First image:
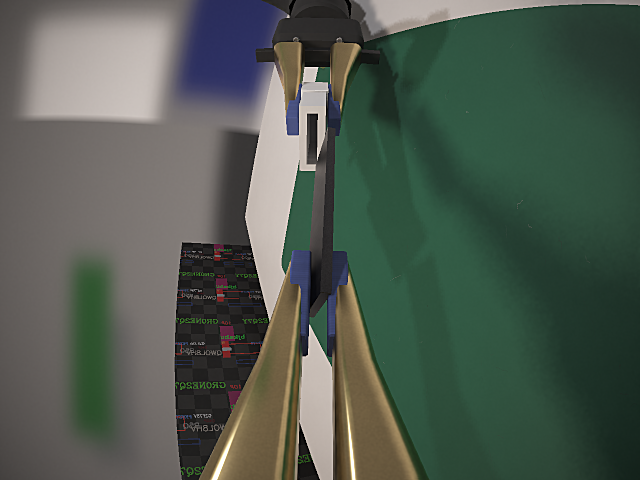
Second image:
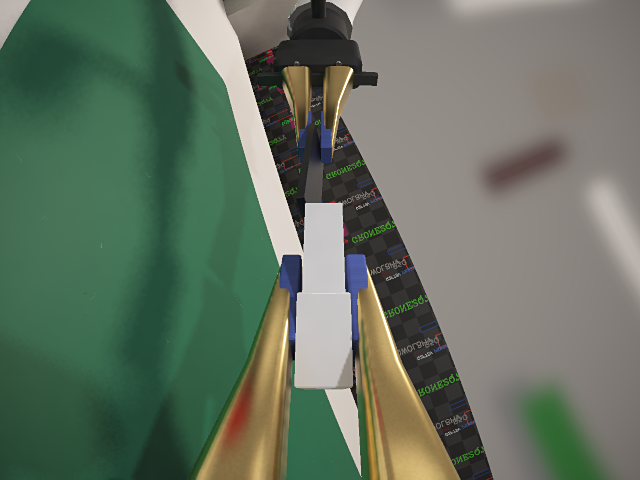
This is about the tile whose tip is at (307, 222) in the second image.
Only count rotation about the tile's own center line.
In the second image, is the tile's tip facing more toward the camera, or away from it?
toward
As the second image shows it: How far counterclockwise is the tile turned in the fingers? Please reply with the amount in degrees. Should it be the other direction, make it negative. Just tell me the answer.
12.3
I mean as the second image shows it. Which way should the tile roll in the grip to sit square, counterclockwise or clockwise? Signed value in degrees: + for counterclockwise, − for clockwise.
-12.3
